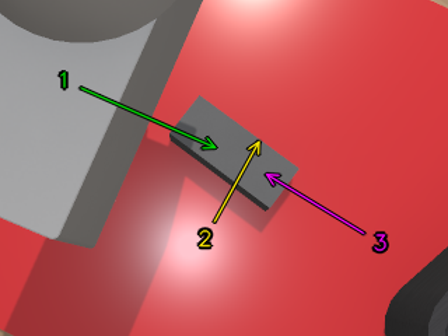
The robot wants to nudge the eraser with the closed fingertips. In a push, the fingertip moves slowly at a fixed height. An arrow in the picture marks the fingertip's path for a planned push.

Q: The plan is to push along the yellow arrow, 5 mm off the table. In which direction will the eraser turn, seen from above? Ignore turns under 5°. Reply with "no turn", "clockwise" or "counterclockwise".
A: counterclockwise

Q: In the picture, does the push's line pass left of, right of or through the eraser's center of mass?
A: Right of it

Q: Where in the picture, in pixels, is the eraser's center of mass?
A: (232, 153)

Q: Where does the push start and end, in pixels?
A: From (214, 221) to (258, 141)
